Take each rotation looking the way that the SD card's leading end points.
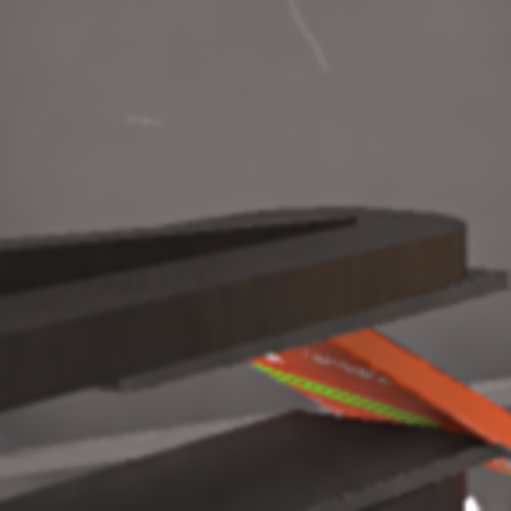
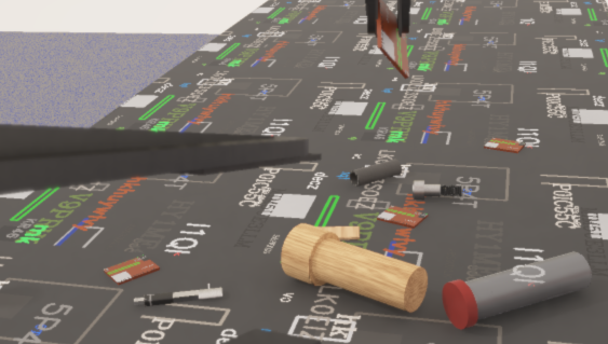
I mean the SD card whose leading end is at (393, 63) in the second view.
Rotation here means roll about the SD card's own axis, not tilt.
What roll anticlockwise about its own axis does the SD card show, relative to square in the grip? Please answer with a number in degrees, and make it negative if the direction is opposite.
-32

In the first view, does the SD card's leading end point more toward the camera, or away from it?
Away
